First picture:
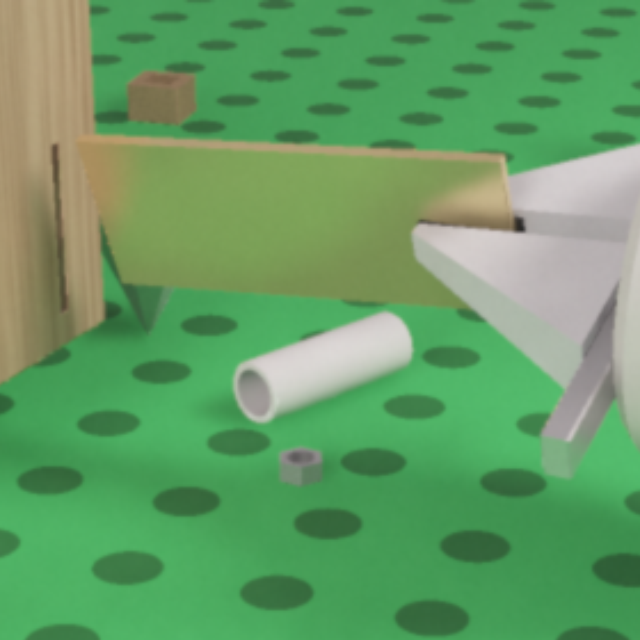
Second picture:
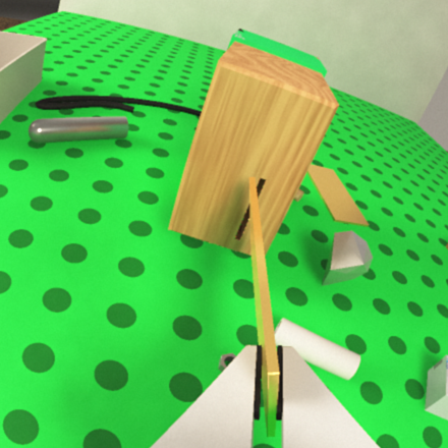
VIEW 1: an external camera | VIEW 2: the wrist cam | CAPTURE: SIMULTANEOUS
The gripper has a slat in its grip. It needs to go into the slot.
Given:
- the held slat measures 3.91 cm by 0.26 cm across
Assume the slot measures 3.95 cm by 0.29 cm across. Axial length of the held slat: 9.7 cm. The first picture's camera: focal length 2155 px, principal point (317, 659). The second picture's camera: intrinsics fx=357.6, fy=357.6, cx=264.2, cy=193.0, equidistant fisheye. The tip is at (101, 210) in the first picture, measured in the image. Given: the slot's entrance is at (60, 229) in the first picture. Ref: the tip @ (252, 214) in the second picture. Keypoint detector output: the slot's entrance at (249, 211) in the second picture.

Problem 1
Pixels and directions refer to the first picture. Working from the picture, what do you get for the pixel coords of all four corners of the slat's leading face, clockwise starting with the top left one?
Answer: (79, 134), (126, 276), (121, 283), (74, 141)

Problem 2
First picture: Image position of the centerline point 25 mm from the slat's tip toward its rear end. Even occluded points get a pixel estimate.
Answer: (201, 217)

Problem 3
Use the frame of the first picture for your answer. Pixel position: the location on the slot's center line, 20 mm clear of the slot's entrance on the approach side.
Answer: (135, 243)

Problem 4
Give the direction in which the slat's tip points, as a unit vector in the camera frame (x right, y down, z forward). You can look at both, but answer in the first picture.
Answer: [-0.92, -0.13, 0.37]

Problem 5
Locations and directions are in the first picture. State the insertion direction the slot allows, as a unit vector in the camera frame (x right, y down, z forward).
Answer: [-0.89, -0.23, 0.39]

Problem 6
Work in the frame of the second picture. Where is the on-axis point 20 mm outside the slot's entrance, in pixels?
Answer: (246, 235)

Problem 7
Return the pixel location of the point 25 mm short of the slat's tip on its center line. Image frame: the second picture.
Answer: (255, 247)

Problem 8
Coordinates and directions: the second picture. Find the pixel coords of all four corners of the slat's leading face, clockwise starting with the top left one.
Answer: (249, 177), (254, 177), (255, 247), (250, 248)

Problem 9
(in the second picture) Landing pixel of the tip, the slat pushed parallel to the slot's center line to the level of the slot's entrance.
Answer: (253, 201)

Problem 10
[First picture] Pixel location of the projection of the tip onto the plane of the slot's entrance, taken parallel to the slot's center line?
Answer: (59, 203)

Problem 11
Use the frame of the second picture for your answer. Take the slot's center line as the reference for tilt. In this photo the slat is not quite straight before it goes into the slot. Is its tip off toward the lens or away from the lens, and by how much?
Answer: Away from the lens, 3.0°

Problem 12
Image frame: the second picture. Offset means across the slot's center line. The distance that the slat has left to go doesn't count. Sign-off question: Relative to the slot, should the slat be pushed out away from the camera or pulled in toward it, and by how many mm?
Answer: Out away from the camera, 5.9 mm

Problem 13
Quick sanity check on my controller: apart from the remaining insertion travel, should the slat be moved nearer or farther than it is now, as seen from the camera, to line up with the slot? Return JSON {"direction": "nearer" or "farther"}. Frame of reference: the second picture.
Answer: {"direction": "farther"}

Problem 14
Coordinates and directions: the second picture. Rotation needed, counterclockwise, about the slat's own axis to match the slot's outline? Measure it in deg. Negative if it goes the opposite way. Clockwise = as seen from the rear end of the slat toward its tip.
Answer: -20.4

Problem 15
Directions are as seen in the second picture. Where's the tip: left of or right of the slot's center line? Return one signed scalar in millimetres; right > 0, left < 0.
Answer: 1.7

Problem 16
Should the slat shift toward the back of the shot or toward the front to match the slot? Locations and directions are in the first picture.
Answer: Toward the back

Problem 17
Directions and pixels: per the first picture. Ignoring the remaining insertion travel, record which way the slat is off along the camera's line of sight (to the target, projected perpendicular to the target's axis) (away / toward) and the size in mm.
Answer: Toward, 2.1 mm

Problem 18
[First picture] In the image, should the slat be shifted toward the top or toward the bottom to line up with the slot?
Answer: Toward the bottom

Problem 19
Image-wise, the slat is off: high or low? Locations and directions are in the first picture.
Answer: High
